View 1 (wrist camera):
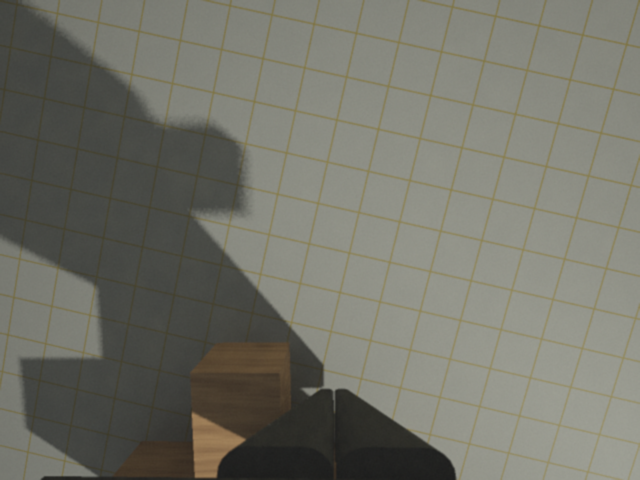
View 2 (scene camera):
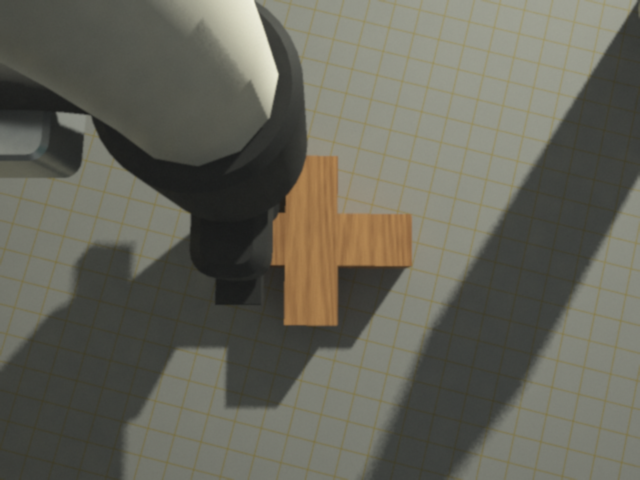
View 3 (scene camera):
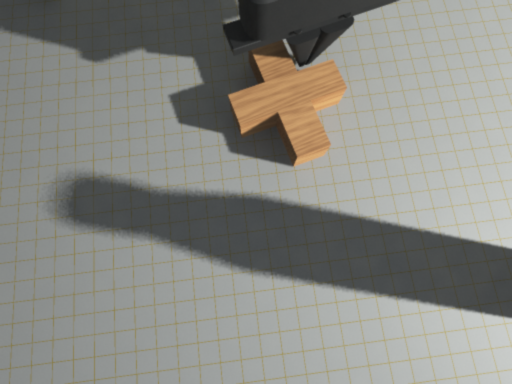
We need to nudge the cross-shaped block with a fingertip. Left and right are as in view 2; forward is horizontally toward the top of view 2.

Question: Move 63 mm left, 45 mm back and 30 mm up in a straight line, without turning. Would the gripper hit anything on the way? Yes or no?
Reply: Yes
